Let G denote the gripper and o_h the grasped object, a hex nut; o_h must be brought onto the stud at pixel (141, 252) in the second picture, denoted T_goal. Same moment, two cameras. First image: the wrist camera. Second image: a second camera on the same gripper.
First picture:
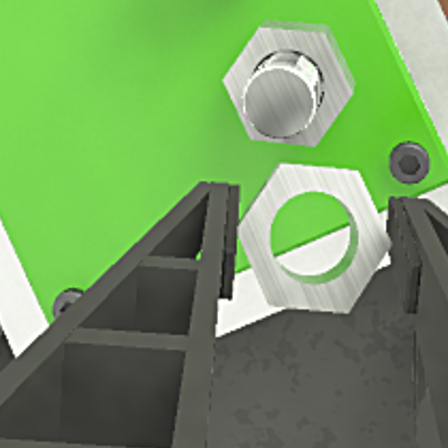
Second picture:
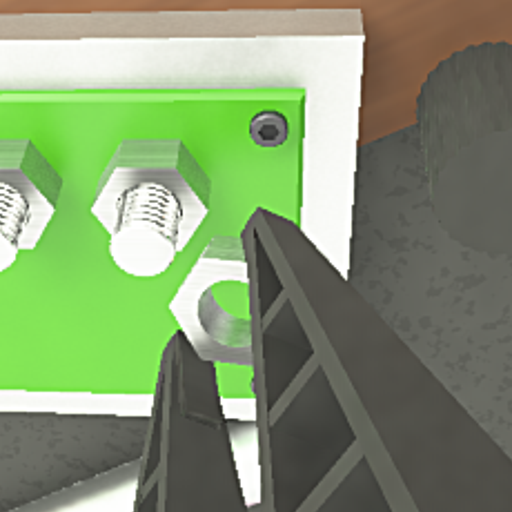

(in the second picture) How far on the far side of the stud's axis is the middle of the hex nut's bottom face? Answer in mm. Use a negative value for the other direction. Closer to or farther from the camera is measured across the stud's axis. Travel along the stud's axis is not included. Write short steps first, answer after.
The second picture: leading end at (245, 287), stud at (141, 252)
The first picture: leading end at (308, 231), stud at (278, 102)
Let g be the gap along the axis, d the offset away from the second picture's camera, and s the offset to the right in the second picture
s ≈ 15.8 mm
In the second picture it looks 2.4 mm out along the axis: 0.64 g + 0.77 d - 0.06 s = 2.4
In the first picture it looks 10.9 mm across the axis (right is positive): -0.69 d + 0.72 s = 10.9
Solving: g = 4.4 mm, d = 0.7 mm
Answer: 0.7
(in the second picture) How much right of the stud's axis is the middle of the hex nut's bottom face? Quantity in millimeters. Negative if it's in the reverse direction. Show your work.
Leading end at (245, 287), stud at (141, 252)
Gap along the axis ≈ 4.5 mm
Pushed straight on, it lands at (246, 267)
Its miss has a component of 105.7 px right
Scale that way ≈ 6.71 px/mm
Offset = 105.7 / 6.71 = 15.8 mm
Answer: 15.8
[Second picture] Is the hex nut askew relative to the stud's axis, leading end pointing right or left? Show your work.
Leading end at (245, 287)
10 mm back along its center line: (231, 318)
If it were straight, that would be at (243, 334)
The difference has a component of 13.9 px left
At about 7.29 px/mm, that's 13.9 / 7.29 = 1.9 mm
Its back end leans asin(1.9 / 10) = 11° that way, so its leading end points right
Answer: Right
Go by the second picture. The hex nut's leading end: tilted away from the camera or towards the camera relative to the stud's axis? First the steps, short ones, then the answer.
Leading end at (245, 287)
10 mm back along its center line: (231, 318)
If it were straight, that would be at (243, 334)
The difference has a component of 12.0 px towards the camera
At about 5.34 px/mm, that's 12.0 / 5.34 = 2.2 mm
Its back end leans asin(2.2 / 10) = 13° that way, so its leading end points away from the camera
Answer: Away
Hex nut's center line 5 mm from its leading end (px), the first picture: (311, 234)
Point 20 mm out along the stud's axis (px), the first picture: (258, 141)
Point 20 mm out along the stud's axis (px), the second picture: (125, 345)
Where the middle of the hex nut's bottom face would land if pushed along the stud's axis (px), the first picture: (311, 219)
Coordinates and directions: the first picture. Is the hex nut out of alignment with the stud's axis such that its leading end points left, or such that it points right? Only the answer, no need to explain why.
Left
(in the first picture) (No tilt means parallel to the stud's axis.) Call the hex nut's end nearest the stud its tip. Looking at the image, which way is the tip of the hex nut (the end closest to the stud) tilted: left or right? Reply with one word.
left
